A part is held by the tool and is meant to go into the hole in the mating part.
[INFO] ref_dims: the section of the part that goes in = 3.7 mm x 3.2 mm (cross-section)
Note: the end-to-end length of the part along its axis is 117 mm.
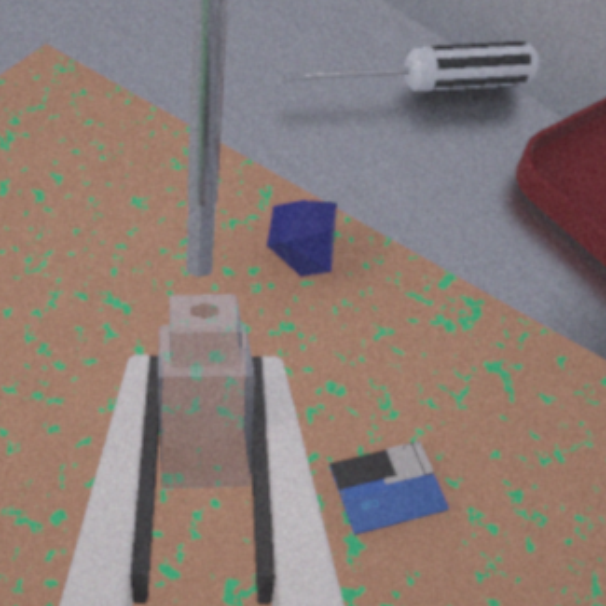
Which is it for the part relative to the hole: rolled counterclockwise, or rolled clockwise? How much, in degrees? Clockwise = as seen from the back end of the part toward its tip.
Hard to tell from this view: somewhere between 13° clockwise and 18° counterclockwise. I'd look again from closer, or from another side.
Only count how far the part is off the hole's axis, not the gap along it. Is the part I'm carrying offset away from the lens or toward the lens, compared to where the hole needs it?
It's offset away from the lens.
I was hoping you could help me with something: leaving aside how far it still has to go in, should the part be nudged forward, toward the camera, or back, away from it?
forward
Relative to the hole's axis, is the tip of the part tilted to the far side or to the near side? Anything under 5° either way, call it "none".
Far side
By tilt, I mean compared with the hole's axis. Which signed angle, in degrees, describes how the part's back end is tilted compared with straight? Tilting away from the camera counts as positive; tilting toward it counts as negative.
-6°
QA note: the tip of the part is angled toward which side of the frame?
Left
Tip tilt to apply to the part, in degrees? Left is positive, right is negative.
-2°
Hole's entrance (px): (204,310)
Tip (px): (199,270)
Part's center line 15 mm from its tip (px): (204,160)
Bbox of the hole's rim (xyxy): [190, 303, 219, 318]
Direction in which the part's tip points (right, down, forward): [-0.05, 0.84, 0.54]
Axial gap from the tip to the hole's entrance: 5 mm
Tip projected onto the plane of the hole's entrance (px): (199,306)
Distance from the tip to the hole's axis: 1 mm
